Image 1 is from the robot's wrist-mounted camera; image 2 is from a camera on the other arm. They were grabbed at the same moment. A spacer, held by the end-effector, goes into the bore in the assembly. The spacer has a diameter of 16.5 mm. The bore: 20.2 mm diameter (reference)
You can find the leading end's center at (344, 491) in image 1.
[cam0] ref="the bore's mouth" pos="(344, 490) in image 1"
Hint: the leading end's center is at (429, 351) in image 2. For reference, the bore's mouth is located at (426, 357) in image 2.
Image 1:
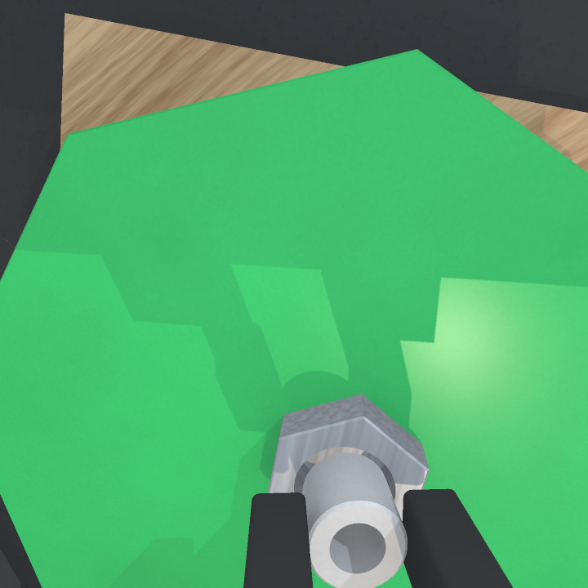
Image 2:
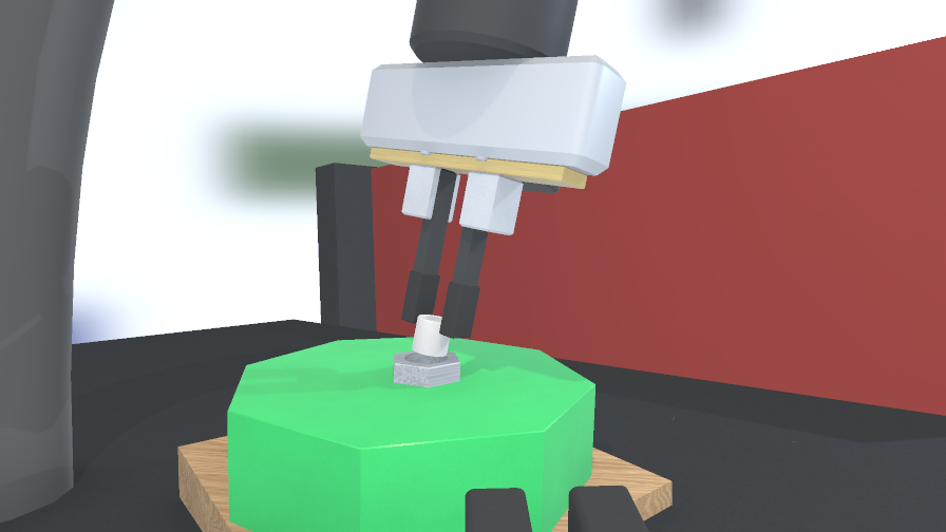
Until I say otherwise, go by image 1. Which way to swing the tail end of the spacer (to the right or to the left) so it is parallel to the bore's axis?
left
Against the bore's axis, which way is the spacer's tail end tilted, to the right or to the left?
right
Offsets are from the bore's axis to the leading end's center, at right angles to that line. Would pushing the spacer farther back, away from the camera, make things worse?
No
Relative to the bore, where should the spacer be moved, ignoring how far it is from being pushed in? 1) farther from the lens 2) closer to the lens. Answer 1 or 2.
1
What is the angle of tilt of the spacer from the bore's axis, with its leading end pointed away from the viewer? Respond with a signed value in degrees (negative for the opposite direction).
7
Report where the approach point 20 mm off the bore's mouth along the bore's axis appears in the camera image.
(345, 575)
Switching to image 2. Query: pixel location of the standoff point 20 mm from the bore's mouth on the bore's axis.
(426, 315)
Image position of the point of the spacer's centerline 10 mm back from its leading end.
(433, 330)
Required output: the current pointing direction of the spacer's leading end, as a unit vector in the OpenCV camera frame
[-0.19, 0.98, 0.07]
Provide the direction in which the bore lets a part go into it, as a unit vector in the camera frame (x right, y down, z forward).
[-0.03, 1.00, 0.09]
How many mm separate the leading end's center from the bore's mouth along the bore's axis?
2.7 mm
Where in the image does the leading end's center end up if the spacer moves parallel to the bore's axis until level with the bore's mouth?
(429, 357)
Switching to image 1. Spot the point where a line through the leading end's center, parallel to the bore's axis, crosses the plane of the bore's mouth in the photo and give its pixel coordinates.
(344, 482)
